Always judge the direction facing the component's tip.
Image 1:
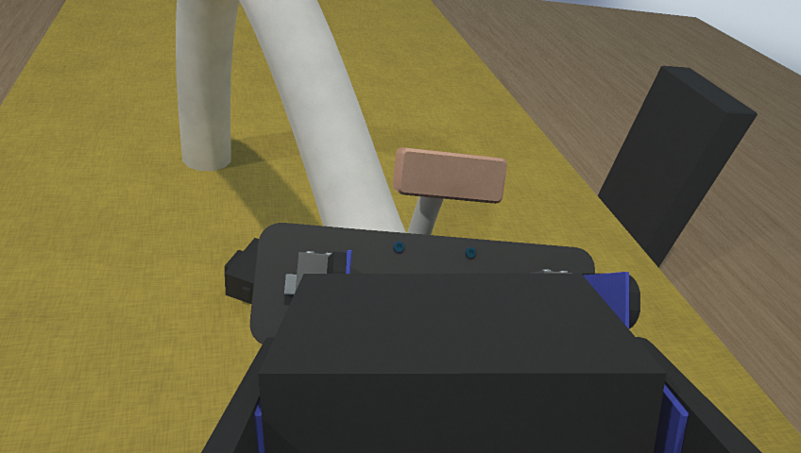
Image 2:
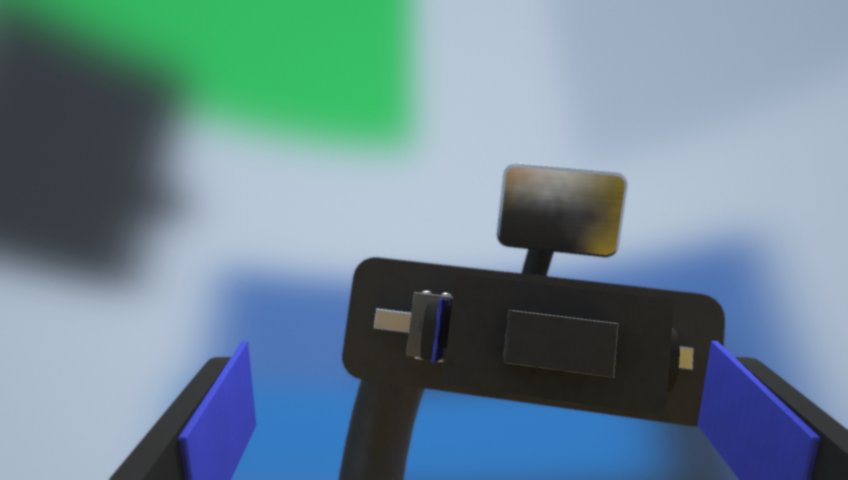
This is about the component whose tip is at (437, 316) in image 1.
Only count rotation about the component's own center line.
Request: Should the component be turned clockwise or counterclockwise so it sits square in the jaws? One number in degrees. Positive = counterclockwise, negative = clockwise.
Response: 0

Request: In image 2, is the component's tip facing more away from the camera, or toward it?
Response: toward

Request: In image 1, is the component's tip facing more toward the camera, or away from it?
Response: away
